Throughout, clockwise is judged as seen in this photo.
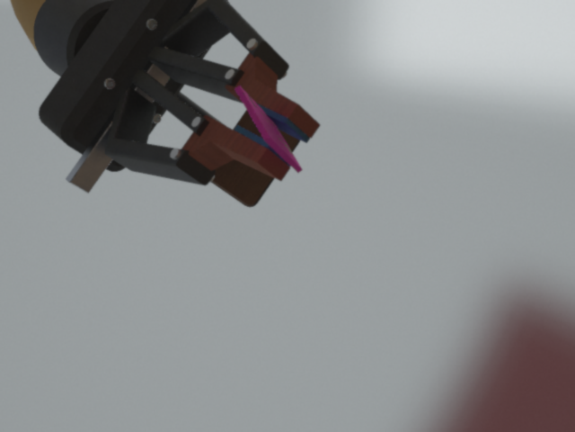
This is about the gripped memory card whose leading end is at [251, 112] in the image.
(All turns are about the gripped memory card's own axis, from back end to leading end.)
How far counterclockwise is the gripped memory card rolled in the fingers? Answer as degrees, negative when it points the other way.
-24
